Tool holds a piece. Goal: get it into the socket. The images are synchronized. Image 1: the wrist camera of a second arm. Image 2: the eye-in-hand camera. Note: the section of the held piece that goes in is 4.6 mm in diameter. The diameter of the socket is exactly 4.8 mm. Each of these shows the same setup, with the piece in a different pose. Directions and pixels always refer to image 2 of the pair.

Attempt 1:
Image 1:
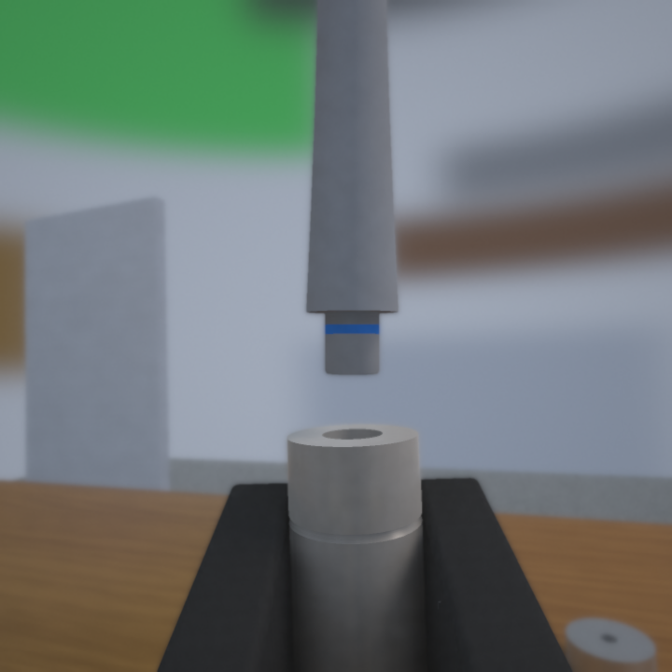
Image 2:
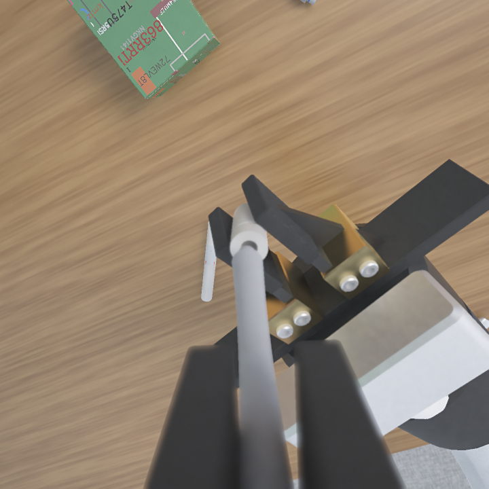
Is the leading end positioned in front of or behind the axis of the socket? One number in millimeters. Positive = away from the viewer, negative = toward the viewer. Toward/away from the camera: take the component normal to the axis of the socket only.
-1

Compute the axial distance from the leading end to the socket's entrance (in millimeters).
5

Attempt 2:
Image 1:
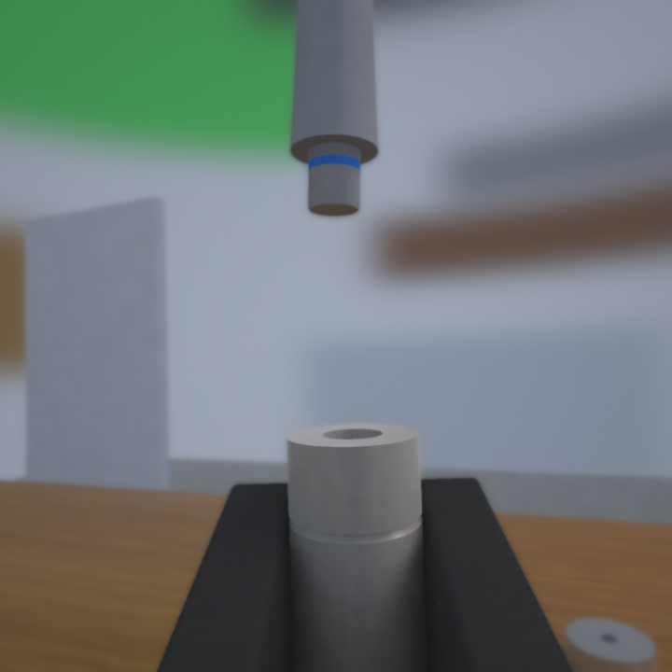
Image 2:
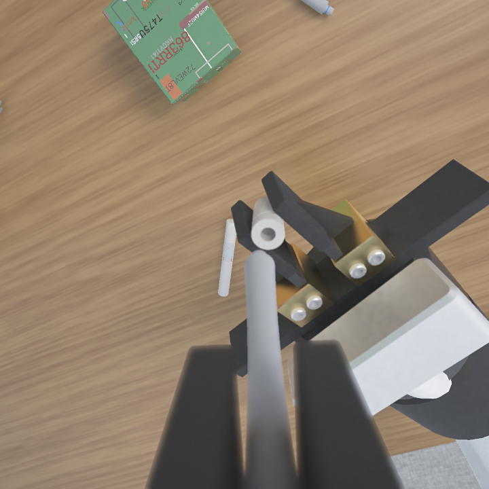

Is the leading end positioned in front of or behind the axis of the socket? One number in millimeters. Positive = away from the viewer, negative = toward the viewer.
-1

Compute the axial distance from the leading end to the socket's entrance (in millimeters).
19

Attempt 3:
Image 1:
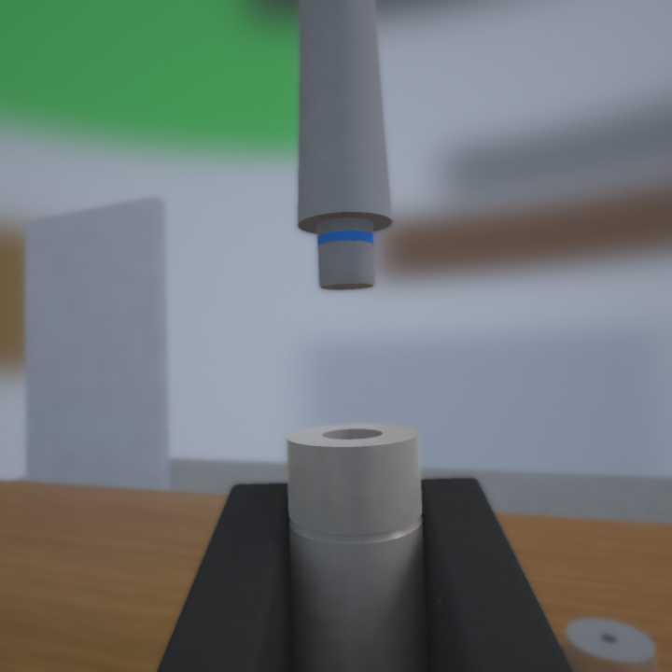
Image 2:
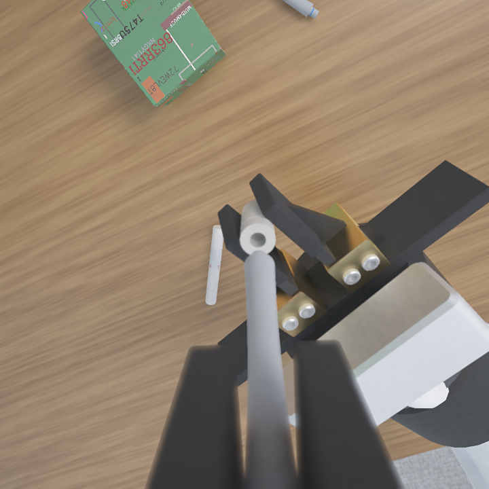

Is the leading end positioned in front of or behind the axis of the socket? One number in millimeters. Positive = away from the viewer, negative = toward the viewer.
0

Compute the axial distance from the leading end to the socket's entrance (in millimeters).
12

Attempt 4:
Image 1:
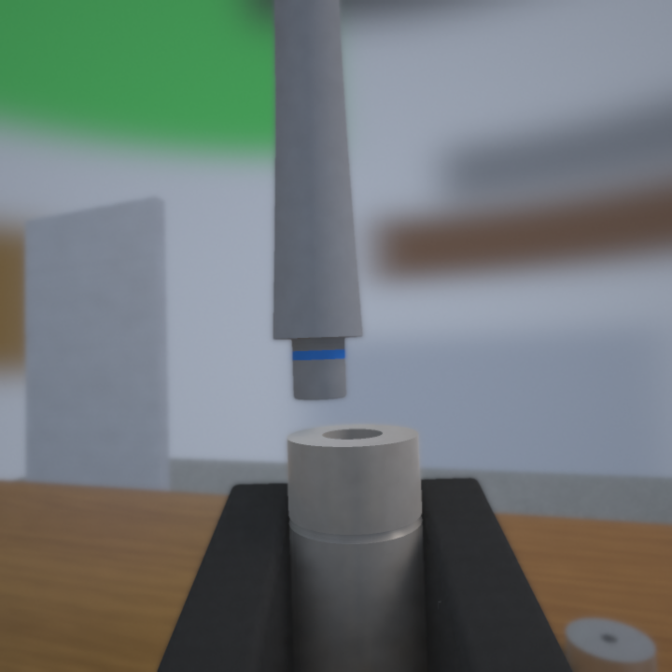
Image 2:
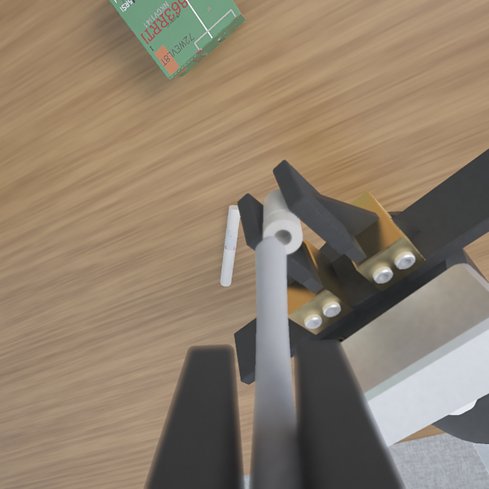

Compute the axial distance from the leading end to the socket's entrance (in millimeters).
3

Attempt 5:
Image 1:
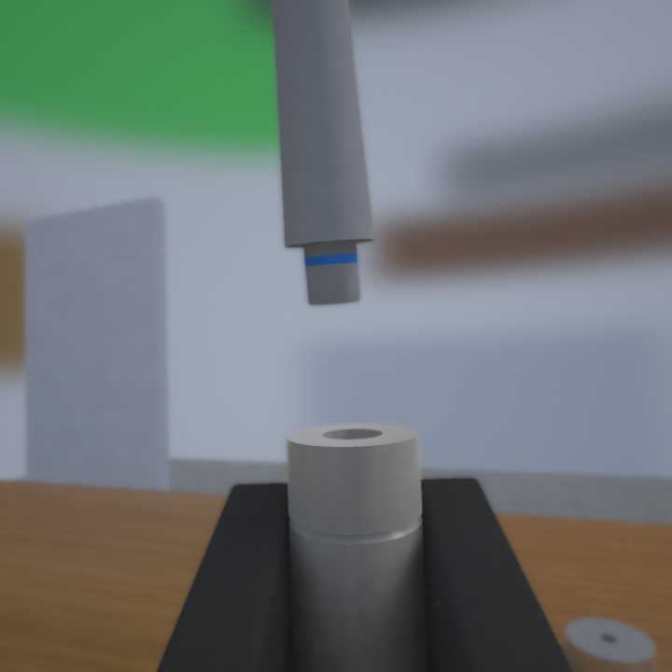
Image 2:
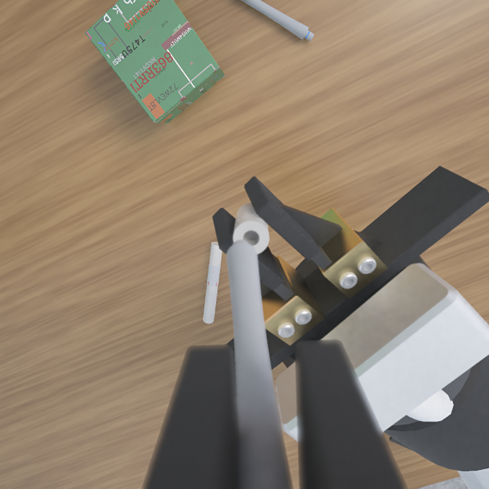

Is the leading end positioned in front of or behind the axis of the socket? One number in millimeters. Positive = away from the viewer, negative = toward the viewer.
-1

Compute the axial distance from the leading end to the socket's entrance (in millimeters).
11
